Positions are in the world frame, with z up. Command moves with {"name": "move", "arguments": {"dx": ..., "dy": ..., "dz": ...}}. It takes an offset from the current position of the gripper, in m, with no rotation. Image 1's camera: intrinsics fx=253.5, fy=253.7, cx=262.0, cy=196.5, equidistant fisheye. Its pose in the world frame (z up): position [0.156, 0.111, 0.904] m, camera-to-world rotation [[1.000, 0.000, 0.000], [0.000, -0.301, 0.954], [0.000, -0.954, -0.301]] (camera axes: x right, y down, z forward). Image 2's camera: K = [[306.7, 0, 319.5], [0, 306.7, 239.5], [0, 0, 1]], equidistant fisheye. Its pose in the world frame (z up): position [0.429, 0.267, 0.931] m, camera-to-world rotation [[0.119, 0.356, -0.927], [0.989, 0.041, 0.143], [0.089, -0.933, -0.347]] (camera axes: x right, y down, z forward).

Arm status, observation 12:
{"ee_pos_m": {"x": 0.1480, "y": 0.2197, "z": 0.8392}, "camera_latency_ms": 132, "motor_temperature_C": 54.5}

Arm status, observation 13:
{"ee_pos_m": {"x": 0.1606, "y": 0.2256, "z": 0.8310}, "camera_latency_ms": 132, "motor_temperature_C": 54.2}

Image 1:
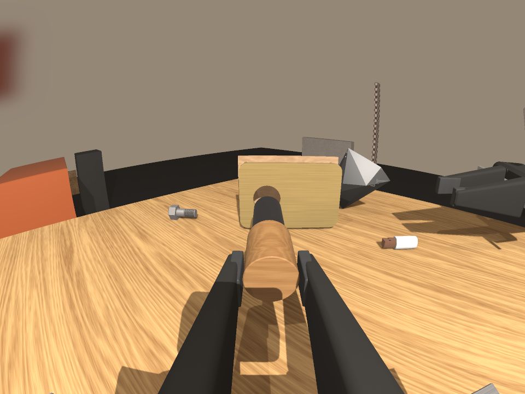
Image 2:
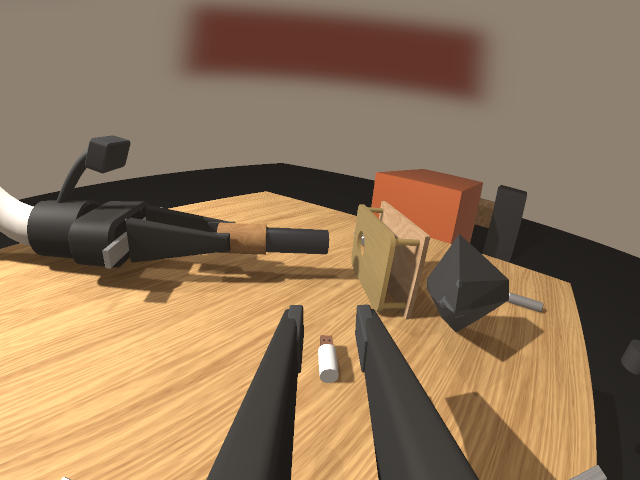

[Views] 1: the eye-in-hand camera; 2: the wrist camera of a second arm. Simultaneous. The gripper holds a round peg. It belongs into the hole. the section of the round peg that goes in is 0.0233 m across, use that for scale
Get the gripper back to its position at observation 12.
{"name": "move", "arguments": {"dx": -0.0126, "dy": -0.0059, "dz": 0.0082}}

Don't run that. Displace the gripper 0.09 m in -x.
{"name": "move", "arguments": {"dx": -0.0900, "dy": 0.0000, "dz": 0.0000}}
